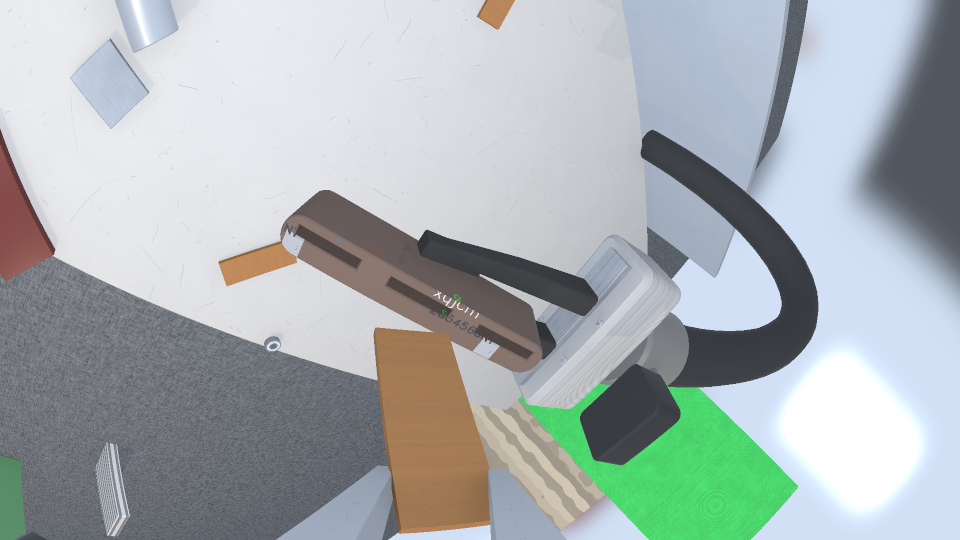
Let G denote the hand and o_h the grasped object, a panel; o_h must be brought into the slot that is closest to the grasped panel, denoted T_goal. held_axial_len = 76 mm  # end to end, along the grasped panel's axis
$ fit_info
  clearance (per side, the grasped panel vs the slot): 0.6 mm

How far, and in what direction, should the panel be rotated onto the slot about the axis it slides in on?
16 degrees clockwise
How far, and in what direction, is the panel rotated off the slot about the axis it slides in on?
16 degrees counterclockwise
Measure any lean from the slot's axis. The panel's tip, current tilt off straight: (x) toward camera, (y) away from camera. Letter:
x
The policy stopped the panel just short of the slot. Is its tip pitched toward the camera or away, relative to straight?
Its tip is pitched toward the camera.
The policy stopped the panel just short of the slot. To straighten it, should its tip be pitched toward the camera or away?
Its tip should be pitched away from the camera.
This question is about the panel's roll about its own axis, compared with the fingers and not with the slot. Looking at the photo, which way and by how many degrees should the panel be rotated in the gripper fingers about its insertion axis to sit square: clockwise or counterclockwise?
counterclockwise, 18°
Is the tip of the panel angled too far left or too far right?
Too far left
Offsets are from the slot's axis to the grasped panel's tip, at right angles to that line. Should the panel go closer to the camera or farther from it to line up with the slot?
Closer
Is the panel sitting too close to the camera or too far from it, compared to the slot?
Too far
